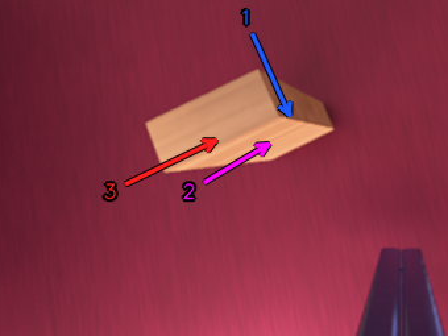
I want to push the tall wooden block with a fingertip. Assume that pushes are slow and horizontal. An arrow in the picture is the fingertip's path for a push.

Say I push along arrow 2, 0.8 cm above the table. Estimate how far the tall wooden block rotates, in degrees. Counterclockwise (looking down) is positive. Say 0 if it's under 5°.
0
